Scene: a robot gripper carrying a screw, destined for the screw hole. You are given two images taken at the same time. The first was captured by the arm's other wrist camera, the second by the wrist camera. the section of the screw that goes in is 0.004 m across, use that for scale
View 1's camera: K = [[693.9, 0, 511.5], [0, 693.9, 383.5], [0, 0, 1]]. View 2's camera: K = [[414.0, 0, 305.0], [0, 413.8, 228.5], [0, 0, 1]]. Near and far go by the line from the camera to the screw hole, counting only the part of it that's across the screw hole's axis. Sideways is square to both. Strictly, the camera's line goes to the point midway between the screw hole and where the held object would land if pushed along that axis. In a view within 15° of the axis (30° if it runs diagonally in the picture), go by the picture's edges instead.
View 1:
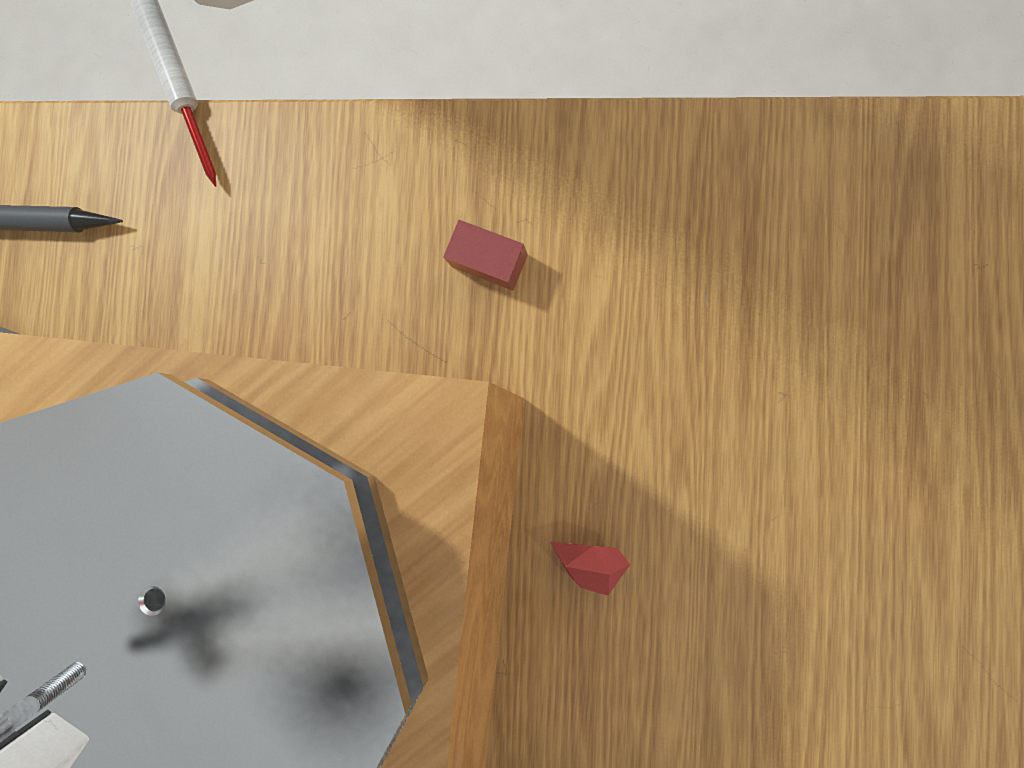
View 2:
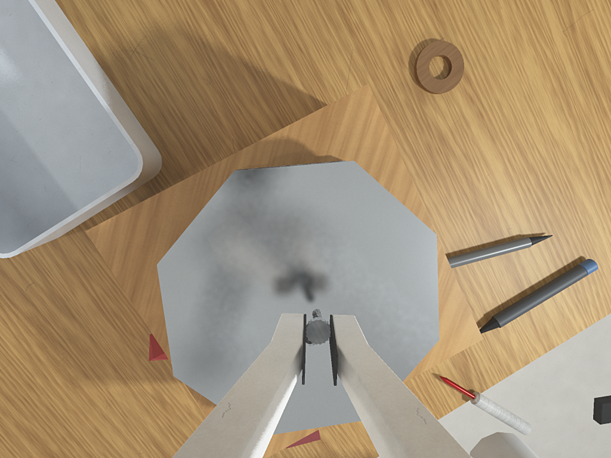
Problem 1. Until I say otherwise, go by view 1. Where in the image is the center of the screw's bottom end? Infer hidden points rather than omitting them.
(78, 670)
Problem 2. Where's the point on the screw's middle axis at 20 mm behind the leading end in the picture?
(6, 723)
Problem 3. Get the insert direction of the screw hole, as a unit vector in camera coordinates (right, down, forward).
[0.12, 0.07, 0.99]
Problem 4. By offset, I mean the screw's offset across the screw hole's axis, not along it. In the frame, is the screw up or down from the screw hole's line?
It's down from the line in the frame.
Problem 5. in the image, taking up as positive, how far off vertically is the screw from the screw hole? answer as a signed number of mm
-8 mm
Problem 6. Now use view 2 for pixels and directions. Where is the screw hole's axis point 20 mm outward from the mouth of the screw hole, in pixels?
(316, 359)
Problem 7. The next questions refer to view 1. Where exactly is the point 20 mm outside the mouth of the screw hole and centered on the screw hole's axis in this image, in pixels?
(89, 624)
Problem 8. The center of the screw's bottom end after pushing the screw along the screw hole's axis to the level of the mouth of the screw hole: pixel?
(108, 656)
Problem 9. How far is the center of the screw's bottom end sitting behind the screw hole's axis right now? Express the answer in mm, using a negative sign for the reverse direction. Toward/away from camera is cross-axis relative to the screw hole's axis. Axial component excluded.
15
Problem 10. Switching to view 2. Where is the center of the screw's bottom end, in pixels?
(316, 313)
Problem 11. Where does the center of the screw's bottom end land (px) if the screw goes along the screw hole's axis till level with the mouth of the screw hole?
(313, 305)
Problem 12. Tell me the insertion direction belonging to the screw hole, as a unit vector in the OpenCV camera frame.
[-0.12, -0.17, 0.98]
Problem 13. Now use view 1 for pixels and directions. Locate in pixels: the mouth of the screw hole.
(152, 600)
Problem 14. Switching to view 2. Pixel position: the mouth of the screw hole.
(310, 339)
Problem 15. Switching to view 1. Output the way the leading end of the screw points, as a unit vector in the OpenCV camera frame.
[0.07, -0.09, 0.99]
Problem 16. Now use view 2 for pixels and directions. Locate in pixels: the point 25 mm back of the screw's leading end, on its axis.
(318, 330)
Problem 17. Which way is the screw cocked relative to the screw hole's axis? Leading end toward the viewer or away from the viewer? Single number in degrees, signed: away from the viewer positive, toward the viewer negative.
8.3
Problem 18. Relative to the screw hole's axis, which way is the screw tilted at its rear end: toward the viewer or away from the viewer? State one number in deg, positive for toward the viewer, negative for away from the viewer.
8.3
